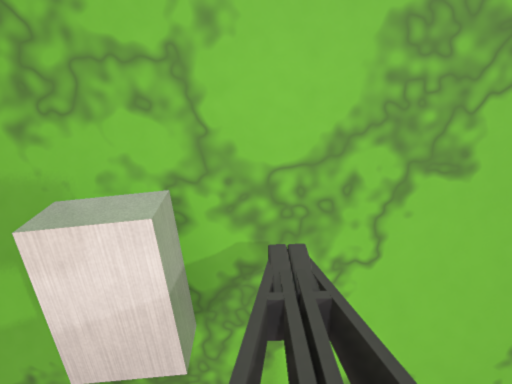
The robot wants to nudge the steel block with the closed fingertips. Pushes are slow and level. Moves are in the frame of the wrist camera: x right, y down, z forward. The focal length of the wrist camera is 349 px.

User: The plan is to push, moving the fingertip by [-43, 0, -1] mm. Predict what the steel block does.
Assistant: It slides, and turns counterclockwise by about 20° (seen from above).

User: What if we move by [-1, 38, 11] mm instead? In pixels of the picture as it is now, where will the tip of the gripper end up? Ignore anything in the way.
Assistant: [279, 366]
